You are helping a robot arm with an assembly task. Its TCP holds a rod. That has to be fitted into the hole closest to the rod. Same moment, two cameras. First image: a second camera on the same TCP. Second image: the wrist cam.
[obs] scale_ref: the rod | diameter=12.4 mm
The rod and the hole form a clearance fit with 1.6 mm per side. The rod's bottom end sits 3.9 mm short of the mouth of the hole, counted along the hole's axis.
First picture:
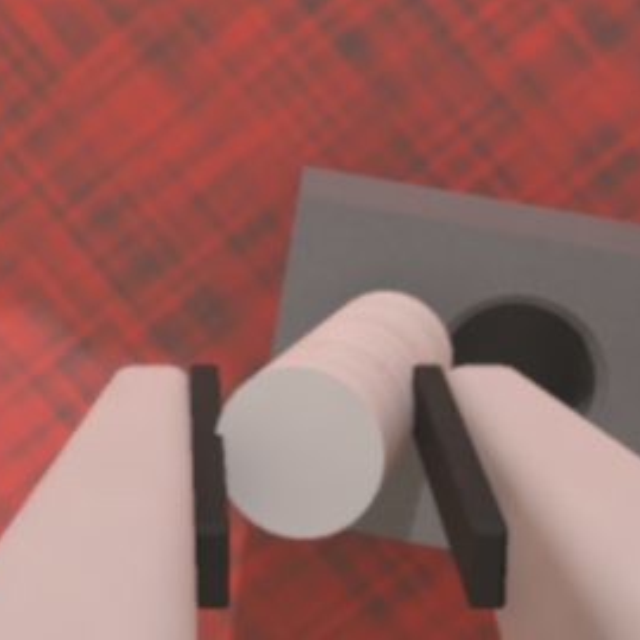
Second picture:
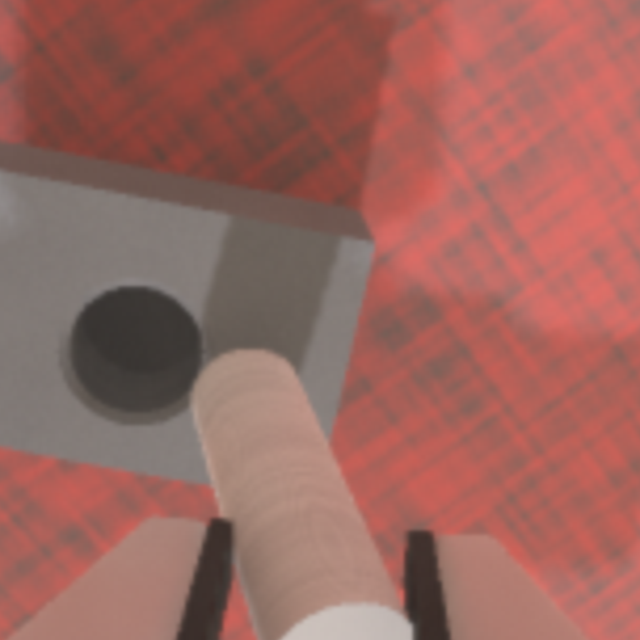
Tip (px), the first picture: (387, 355)
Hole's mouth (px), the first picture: (516, 383)
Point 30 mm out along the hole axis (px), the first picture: (549, 490)
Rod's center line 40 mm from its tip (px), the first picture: (311, 437)
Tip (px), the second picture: (246, 398)
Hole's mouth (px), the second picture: (135, 353)
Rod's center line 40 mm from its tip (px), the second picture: (329, 623)
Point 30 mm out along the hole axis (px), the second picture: (110, 464)
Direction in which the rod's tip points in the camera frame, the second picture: [-0.26, -0.36, 0.89]
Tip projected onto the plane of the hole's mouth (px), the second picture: (246, 386)
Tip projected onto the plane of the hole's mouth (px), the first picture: (386, 344)
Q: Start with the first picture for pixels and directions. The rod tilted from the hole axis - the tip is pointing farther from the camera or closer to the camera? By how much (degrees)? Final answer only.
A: Farther, 8.5°
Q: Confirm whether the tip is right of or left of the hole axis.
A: Left
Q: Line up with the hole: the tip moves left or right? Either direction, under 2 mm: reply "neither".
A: Right
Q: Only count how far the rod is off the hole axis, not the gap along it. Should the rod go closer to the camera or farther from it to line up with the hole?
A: Farther
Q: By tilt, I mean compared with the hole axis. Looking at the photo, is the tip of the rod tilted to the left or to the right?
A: To the right.
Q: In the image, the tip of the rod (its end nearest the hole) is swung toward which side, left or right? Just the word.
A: right
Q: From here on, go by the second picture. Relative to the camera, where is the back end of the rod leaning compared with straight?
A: Away from the camera
